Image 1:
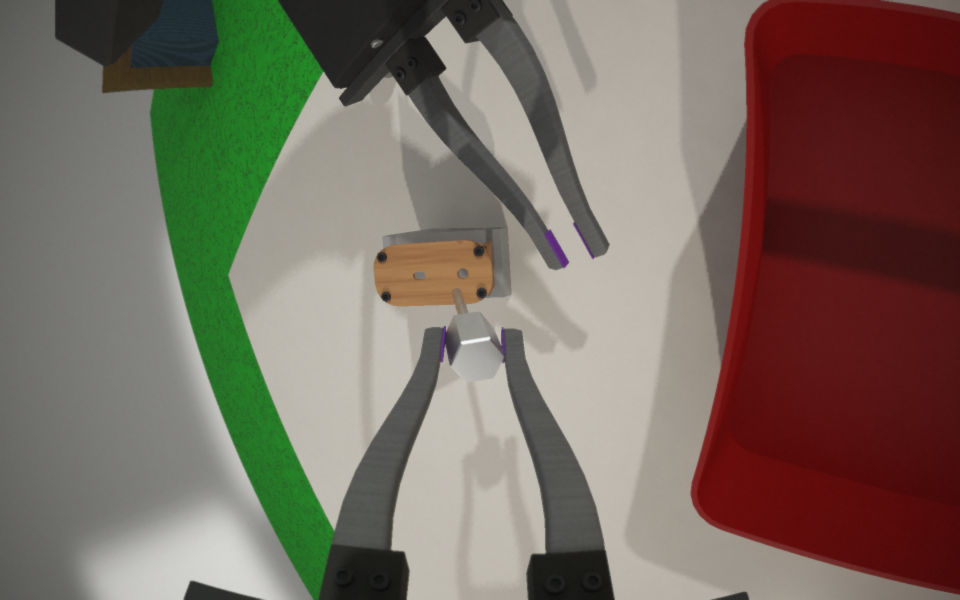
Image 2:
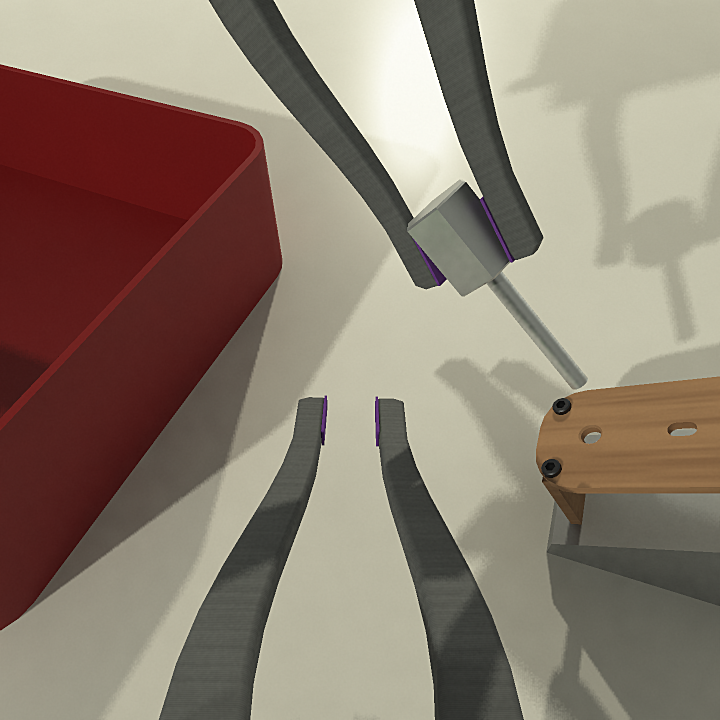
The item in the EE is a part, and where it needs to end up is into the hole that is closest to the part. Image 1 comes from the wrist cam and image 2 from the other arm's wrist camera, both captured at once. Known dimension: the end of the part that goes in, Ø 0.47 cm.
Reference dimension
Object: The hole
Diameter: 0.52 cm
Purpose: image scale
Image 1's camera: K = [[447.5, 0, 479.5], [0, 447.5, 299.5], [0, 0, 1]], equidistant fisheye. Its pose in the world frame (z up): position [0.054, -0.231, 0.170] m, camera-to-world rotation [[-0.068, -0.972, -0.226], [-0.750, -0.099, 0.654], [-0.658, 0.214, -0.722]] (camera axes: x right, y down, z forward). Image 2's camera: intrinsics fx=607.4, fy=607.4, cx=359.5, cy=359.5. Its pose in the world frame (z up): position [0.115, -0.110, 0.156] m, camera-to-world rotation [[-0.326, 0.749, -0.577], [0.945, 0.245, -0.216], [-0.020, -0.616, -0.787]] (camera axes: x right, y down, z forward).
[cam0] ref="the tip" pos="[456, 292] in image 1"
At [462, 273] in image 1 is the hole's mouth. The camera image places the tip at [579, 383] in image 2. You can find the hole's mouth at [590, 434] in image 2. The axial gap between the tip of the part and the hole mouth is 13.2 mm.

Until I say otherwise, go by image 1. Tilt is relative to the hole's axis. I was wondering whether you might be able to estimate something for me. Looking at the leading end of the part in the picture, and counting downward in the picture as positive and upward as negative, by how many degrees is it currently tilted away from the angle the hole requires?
-11°
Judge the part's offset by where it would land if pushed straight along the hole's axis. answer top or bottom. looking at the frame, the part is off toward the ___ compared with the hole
bottom
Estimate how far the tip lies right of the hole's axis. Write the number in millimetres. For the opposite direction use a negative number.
-0.6
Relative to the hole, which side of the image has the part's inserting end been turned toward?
Left
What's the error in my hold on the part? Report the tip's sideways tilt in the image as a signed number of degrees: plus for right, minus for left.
-18°
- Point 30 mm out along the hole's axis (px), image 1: [450, 286]
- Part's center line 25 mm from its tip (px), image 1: [464, 317]
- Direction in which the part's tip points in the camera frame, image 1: [-0.17, -0.41, 0.89]
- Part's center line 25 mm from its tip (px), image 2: [520, 310]
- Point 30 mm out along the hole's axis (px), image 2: [547, 359]
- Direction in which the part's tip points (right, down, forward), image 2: [0.66, 0.73, 0.20]
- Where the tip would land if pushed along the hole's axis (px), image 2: [596, 414]
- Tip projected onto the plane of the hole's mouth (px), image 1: [461, 286]
